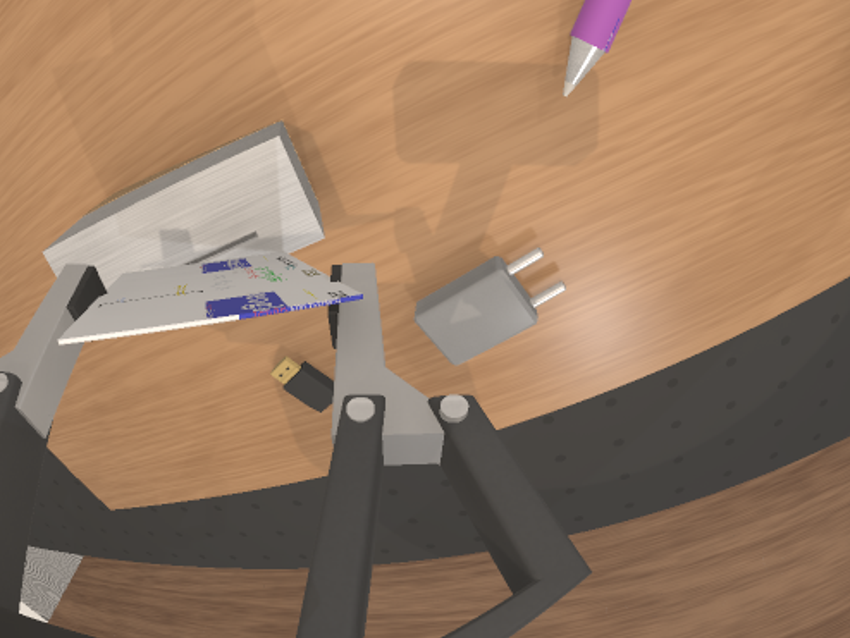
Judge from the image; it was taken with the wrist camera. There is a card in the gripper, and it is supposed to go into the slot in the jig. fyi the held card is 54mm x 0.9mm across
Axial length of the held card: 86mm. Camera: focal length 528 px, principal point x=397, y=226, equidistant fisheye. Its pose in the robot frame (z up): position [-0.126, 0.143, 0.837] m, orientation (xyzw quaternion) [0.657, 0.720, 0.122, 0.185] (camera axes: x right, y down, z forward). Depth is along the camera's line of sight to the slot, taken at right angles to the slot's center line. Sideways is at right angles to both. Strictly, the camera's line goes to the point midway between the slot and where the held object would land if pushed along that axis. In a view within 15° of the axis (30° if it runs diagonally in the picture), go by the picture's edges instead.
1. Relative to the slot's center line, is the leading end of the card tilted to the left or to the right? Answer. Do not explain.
left

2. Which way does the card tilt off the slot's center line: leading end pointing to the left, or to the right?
left

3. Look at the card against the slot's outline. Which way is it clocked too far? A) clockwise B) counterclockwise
A

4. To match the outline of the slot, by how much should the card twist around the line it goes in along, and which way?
Anticlockwise, 19.2°.

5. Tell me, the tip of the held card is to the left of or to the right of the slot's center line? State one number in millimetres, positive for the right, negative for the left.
5.3

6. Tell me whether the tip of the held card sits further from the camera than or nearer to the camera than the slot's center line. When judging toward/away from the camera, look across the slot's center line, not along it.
nearer

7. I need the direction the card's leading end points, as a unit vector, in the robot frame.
[0.38, -0.43, -0.82]

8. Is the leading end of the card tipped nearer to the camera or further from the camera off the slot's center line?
further

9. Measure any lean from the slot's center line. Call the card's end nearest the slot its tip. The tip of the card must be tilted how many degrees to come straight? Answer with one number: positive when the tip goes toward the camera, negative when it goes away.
+18.4°

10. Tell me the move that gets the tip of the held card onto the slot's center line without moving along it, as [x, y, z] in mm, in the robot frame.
[3.3, -7.3, 2.6]

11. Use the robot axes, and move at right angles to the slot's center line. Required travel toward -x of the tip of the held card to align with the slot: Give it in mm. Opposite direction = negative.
-3.3

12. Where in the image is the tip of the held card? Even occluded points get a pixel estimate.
x=203, y=263

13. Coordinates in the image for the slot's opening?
x=184, y=267

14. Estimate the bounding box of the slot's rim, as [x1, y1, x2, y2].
[122, 235, 253, 296]

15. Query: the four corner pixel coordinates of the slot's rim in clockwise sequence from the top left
x=122, y=293, x=251, y=235, x=253, y=238, x=124, y=296

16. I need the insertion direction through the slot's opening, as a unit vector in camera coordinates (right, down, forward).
[-0.19, -0.31, 0.93]

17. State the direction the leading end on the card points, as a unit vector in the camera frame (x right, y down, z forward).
[-0.37, -0.04, 0.93]

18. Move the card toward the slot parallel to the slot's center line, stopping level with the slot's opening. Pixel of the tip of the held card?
x=206, y=257

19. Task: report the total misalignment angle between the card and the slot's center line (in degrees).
18.6
